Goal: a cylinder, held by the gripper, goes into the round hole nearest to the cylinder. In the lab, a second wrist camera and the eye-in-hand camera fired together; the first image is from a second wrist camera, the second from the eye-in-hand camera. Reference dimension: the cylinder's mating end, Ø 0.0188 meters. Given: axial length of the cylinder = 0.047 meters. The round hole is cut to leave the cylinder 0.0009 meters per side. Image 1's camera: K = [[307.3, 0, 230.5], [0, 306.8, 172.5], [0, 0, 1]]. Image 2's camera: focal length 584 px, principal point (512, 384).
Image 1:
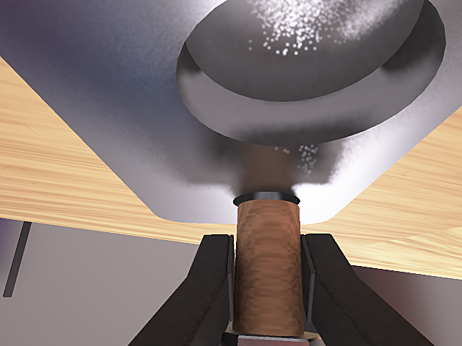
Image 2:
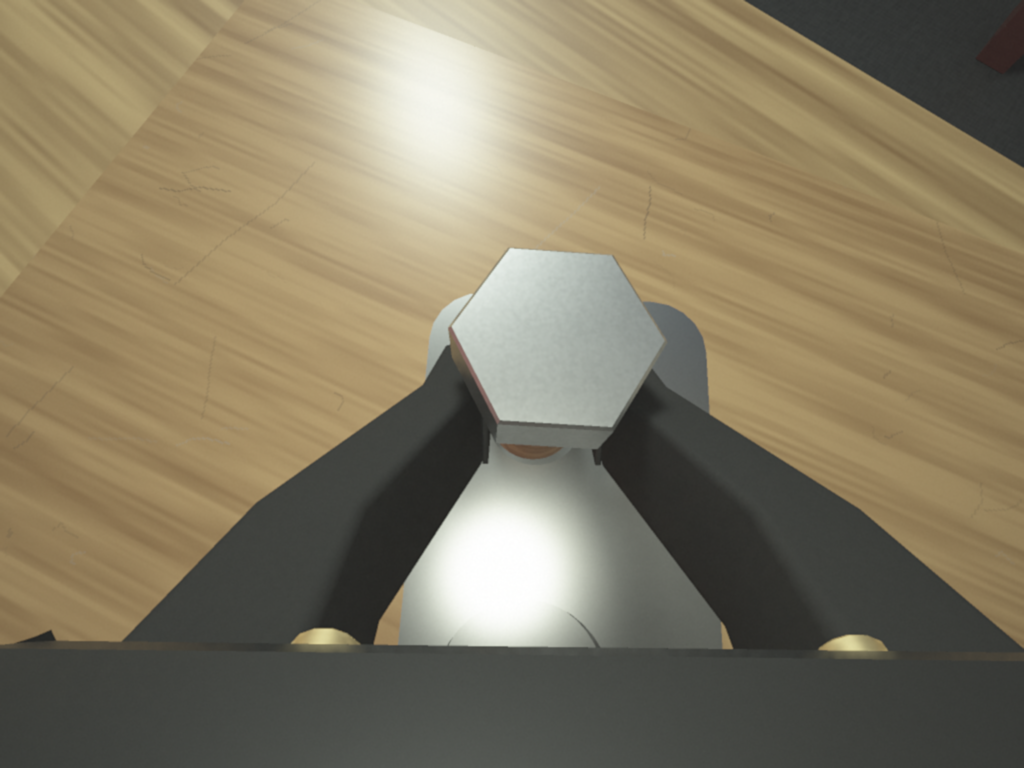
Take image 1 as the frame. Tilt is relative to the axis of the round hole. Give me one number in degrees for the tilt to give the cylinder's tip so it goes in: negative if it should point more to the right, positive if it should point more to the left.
+2°
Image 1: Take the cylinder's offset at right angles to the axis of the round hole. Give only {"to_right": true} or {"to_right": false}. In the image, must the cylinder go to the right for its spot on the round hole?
{"to_right": false}
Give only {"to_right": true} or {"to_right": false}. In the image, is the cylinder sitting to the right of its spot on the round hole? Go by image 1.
{"to_right": true}
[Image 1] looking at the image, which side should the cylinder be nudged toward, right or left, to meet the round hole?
left
